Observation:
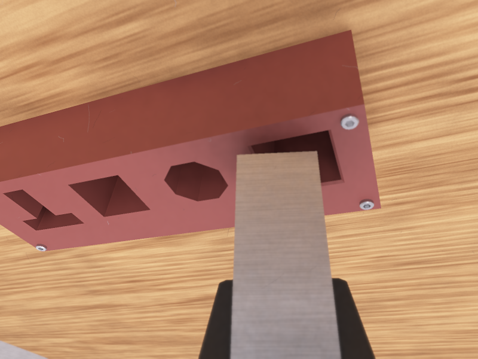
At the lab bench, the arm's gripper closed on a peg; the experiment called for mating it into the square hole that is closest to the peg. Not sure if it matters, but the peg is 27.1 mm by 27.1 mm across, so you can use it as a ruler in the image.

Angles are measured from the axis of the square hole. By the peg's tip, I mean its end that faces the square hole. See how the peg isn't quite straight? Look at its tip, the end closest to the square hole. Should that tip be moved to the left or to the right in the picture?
Right
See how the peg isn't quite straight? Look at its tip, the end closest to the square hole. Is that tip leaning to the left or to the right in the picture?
Left
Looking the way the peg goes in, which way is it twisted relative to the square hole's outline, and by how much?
Clockwise, 15°
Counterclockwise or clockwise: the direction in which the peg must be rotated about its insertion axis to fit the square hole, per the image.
counterclockwise
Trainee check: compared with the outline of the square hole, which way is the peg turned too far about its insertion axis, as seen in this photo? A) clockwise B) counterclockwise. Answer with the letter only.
A
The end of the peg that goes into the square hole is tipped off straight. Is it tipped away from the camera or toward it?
toward
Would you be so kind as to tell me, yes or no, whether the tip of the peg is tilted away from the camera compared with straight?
No
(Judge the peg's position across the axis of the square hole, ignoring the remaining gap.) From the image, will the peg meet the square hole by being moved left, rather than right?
No
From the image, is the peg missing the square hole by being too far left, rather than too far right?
Yes
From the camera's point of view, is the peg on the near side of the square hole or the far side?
The near side.
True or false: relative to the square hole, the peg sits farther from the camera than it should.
False
